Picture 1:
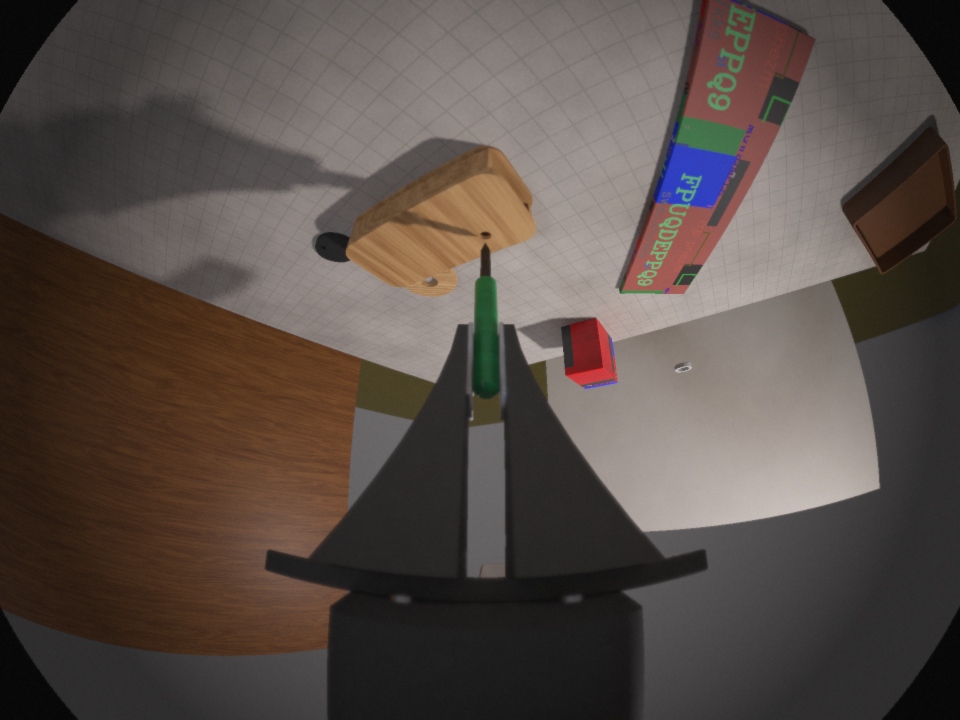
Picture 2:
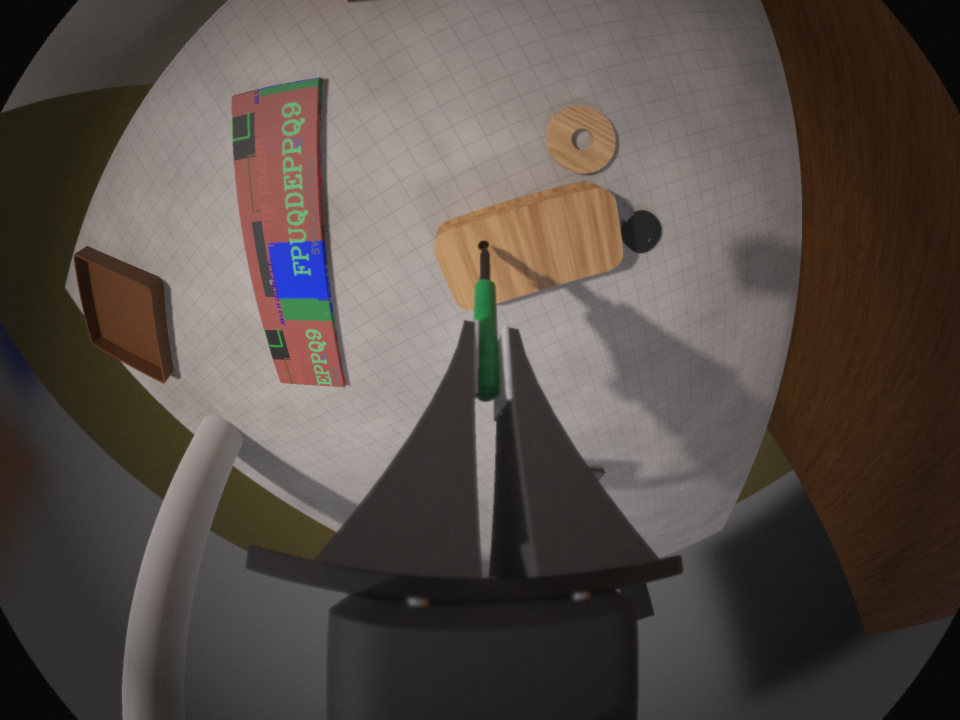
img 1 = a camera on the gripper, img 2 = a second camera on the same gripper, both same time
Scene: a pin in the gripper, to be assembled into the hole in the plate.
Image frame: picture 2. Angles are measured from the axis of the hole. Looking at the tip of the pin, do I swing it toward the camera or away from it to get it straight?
Away
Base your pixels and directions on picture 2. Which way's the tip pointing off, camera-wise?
Toward the camera.
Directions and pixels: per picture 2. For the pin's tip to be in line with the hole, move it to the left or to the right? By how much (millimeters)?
left, 0.5 mm
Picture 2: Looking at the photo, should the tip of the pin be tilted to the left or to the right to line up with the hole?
To the left.
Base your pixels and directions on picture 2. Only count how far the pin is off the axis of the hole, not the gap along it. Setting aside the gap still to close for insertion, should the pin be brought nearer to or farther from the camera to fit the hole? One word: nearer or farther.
farther
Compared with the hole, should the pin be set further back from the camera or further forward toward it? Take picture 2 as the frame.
Further back
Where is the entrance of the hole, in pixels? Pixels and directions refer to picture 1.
[485, 235]
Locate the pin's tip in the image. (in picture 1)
[485, 243]
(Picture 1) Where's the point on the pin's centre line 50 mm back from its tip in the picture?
[485, 321]
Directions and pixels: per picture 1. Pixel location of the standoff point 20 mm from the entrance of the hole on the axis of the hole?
[485, 269]
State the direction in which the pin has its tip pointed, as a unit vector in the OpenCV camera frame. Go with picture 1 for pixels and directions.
[0.01, -0.80, 0.60]
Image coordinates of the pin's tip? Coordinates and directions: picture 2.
[484, 246]
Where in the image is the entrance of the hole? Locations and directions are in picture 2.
[483, 245]
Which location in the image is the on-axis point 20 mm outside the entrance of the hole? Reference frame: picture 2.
[487, 260]
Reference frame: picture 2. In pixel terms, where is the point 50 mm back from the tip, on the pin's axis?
[485, 325]
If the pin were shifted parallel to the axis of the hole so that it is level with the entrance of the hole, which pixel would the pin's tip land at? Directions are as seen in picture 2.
[484, 243]
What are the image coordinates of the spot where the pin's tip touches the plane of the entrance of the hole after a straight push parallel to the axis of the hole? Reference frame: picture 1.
[485, 237]
